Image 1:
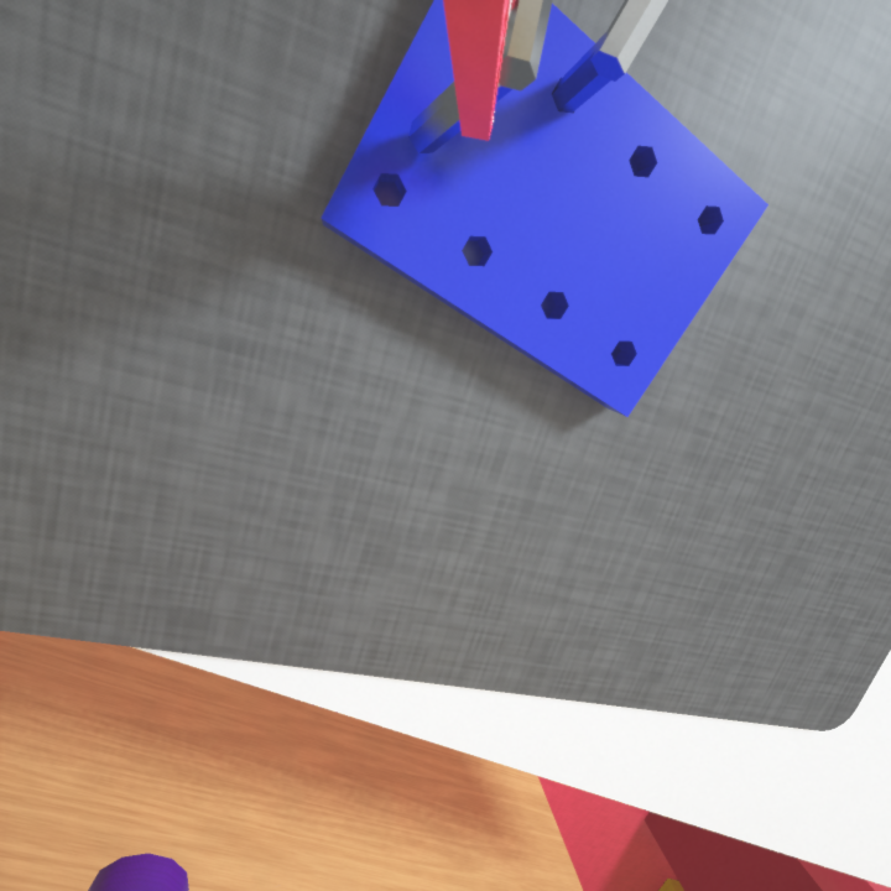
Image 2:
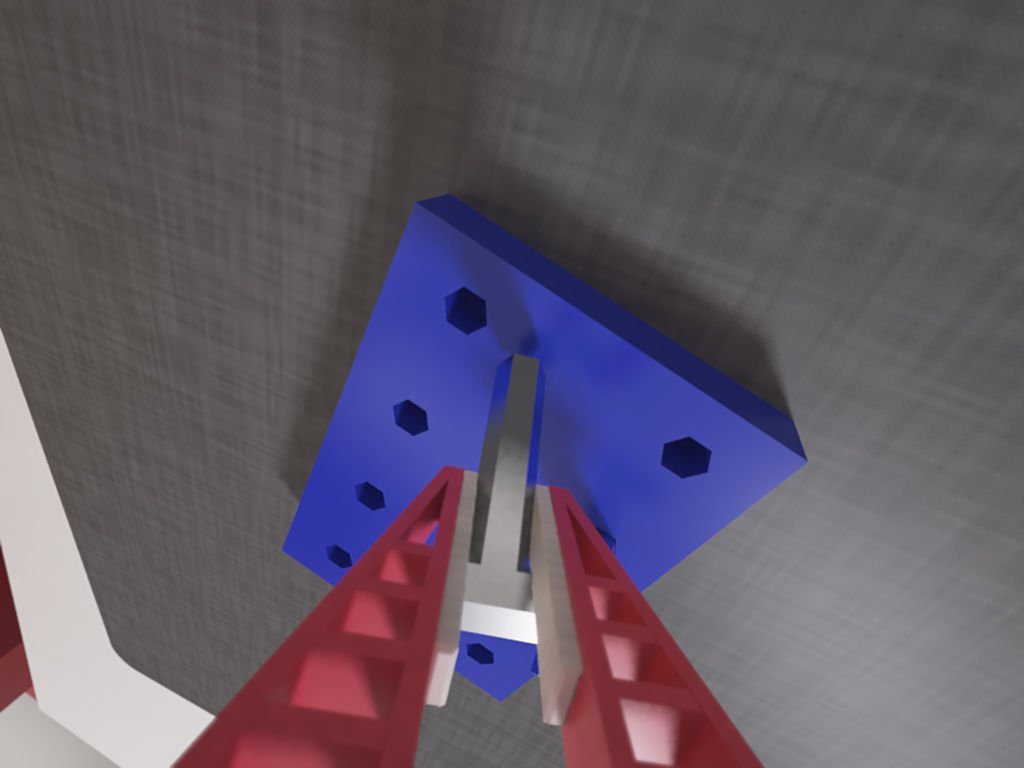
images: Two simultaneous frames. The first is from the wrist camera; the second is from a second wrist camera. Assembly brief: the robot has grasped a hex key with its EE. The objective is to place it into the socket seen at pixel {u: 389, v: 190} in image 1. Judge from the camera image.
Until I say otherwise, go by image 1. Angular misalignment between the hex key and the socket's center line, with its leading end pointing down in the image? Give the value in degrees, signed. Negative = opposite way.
10

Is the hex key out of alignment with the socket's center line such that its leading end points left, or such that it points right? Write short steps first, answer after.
Leading end at (421, 138)
30 mm back along its center line: (490, 78)
If it were straight, that would be at (440, 95)
The difference has a component of 52.0 px right
At about 4.48 px/mm, that's 52.0 / 4.48 = 11.6 mm
Its tail end leans asin(11.6 / 30) = 23° that way, so its leading end points left
So: Left

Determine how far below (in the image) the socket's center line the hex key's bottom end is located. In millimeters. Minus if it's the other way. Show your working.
Leading end at (421, 138), socket at (389, 190)
Gap along the axis ≈ 4.3 mm
Pushed straight in, it lands at (419, 143)
Its miss has a component of 48.5 px up in the image
Scale that way ≈ 3.97 px/mm
Offset = 48.5 / 3.97 = 12.2 mm
So: -12.2

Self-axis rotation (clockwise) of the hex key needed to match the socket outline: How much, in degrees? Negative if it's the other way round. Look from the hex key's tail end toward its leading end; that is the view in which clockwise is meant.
13
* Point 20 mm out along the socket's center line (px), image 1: (396, 173)
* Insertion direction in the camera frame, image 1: [-0.18, -0.28, 0.94]
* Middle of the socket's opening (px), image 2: (465, 311)
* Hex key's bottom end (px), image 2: (522, 368)
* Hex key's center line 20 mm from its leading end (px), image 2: (509, 464)
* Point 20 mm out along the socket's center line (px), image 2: (413, 352)
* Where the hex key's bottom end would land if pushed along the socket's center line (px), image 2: (528, 358)
